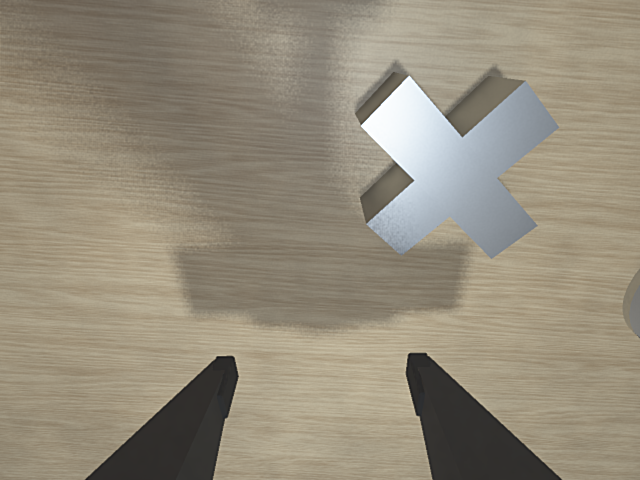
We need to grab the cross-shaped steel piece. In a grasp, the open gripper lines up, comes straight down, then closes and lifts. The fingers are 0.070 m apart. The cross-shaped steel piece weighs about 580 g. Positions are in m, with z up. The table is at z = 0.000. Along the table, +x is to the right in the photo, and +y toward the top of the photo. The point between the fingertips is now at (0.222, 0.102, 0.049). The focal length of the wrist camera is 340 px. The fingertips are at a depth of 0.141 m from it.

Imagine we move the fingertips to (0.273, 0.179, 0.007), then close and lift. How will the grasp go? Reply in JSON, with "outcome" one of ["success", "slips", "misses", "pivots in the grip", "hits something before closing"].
{"outcome": "success"}
